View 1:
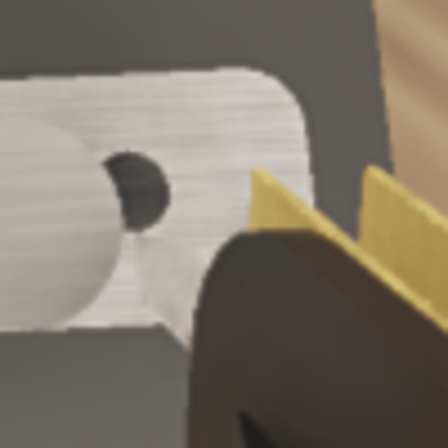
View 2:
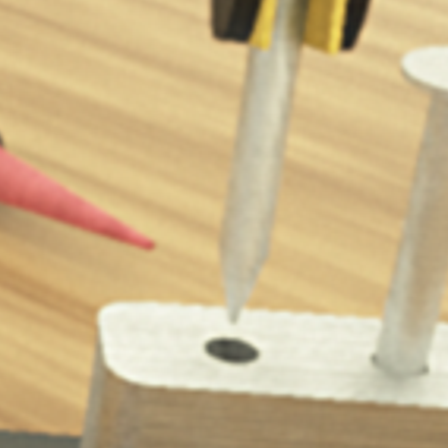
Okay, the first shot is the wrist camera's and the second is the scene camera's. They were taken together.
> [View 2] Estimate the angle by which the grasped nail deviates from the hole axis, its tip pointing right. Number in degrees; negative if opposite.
1.3
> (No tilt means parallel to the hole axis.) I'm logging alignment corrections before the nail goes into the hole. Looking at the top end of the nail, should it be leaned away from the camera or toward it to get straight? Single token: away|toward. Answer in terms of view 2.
toward
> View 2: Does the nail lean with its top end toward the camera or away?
away
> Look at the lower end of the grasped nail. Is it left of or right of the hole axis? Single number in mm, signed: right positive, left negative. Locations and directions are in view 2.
0
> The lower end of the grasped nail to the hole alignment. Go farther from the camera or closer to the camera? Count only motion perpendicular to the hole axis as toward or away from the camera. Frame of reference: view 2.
Closer
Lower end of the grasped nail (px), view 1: (138,239)
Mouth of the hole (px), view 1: (130,191)
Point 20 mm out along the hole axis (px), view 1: (237,201)
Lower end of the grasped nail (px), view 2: (232,323)
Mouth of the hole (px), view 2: (231,350)
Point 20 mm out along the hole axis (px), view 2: (263,172)
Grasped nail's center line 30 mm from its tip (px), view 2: (277,33)
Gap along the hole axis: 1 mm
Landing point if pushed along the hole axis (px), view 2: (229,335)
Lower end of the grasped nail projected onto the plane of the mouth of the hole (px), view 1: (131,238)
